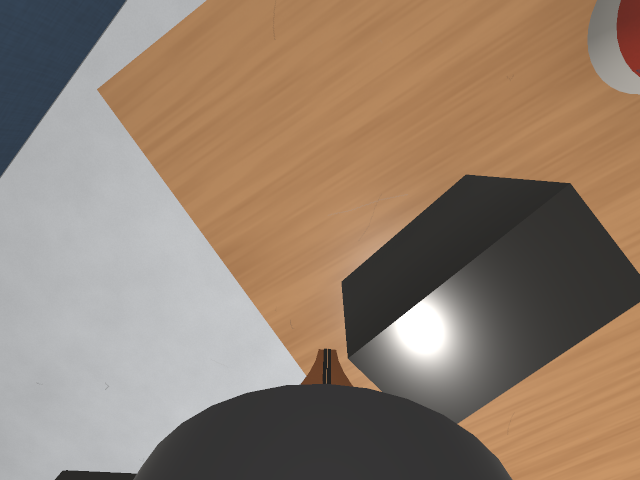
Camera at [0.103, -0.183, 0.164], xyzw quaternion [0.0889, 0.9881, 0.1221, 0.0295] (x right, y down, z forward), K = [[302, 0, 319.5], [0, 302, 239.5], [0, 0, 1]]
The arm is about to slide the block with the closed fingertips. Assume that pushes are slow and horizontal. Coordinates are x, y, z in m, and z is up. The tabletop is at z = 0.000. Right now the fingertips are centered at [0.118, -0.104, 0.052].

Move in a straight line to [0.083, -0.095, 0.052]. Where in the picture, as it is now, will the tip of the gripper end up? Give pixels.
[413, 363]

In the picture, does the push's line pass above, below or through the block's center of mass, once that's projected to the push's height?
Below it

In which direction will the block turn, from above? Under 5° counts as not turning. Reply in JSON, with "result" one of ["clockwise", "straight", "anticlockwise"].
{"result": "anticlockwise"}

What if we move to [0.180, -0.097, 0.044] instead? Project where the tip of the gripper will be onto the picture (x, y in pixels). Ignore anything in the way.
[202, 377]

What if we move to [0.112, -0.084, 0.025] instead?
[345, 357]
